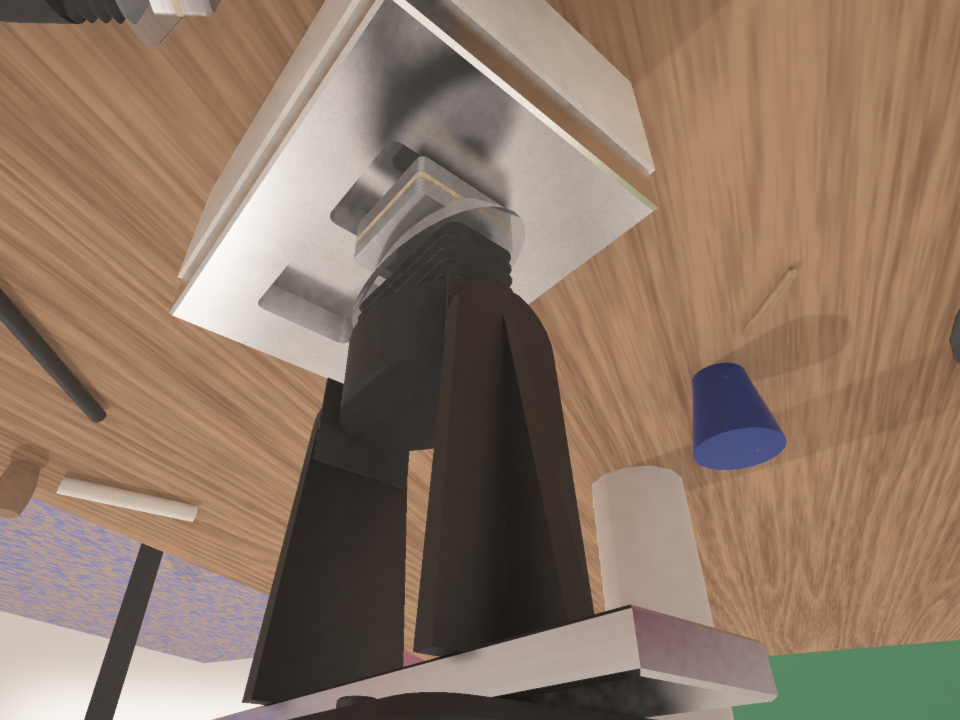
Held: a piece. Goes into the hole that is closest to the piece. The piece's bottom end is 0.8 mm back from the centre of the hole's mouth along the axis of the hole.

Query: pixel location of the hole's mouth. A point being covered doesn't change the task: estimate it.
[409, 212]
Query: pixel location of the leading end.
[434, 216]
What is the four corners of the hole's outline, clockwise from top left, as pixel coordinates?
[392, 136], [495, 206], [423, 272], [325, 218]
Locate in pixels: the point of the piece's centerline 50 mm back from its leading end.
[427, 380]
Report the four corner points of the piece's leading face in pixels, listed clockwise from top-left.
[421, 153], [509, 210], [444, 268], [360, 222]
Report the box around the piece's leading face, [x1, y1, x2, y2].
[360, 153, 509, 268]
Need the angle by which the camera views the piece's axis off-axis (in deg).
42 deg
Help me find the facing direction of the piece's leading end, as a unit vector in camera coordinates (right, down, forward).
[-0.01, -0.82, 0.57]
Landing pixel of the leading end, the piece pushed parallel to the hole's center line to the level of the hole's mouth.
[434, 214]
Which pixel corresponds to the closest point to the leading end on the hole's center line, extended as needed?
[409, 214]
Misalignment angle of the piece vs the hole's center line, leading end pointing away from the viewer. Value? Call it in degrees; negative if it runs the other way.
-2
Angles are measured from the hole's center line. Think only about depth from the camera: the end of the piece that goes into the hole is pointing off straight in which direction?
Toward the camera
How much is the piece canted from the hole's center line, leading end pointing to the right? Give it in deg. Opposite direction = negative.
-1
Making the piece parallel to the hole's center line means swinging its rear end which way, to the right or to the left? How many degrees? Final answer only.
Left, 1 deg
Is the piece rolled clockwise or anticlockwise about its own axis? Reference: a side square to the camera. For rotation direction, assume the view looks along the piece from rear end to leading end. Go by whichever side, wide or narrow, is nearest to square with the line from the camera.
Clockwise
